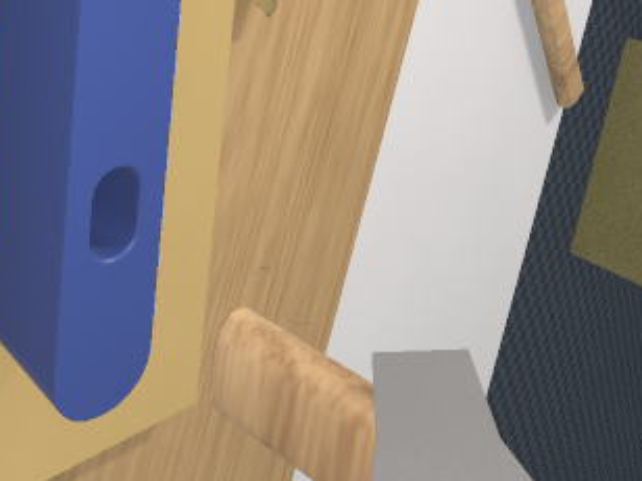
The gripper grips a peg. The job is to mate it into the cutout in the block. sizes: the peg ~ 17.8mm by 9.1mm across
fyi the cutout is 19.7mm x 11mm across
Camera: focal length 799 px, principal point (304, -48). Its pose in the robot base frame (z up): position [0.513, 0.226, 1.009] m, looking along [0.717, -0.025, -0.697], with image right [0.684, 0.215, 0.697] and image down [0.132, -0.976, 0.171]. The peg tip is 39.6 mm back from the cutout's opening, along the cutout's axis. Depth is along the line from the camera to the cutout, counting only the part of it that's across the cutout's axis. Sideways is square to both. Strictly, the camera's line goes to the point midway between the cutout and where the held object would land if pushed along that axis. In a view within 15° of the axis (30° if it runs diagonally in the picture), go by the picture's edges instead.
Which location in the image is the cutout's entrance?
(116, 214)

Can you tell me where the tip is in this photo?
(227, 355)

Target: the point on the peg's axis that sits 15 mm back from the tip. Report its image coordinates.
(296, 401)

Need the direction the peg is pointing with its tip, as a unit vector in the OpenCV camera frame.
[-0.78, -0.18, 0.60]

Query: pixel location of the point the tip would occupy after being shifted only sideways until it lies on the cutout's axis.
(241, 307)

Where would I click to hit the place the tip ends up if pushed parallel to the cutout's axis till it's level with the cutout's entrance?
(105, 253)

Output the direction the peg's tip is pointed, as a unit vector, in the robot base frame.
[-0.13, 0.00, -0.99]

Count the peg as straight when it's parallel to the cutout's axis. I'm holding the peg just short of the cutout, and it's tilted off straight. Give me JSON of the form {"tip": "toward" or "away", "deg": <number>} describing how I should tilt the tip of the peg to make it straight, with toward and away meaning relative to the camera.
{"tip": "away", "deg": 6.0}

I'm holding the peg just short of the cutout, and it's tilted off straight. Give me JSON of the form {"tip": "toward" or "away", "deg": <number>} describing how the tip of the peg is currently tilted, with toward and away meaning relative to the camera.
{"tip": "toward", "deg": 6.0}

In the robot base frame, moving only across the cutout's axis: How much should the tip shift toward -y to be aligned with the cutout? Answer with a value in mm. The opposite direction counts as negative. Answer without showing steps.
-8.2

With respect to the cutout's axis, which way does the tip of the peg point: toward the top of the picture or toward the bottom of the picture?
down

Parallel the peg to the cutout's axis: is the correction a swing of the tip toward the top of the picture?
yes
